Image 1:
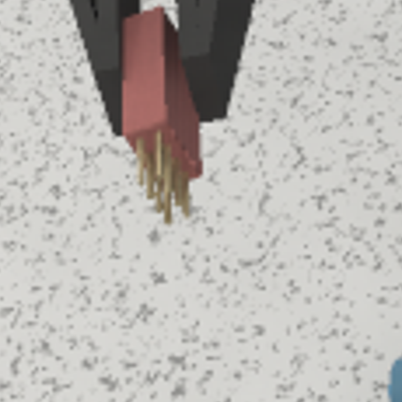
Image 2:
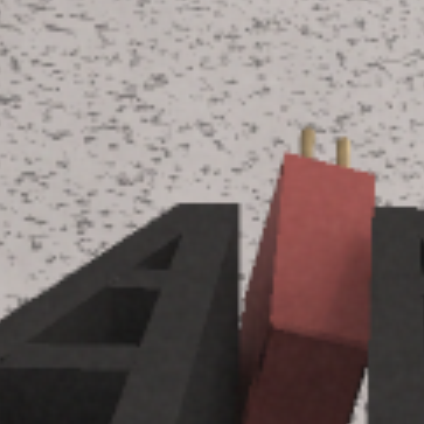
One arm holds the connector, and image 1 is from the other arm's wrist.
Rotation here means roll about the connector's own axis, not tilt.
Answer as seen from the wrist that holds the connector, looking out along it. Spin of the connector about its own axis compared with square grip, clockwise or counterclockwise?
Clockwise

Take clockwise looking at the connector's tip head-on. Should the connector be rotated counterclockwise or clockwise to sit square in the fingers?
Clockwise

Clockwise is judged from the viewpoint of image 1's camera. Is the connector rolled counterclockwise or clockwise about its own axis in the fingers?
Counterclockwise
